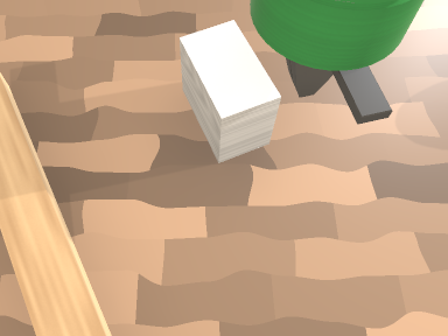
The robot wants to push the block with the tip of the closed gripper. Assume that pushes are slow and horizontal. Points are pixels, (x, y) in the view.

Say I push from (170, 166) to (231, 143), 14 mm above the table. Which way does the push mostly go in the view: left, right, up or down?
right

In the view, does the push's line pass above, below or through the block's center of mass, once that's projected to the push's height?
Below it

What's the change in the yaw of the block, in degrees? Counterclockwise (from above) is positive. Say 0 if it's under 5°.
32
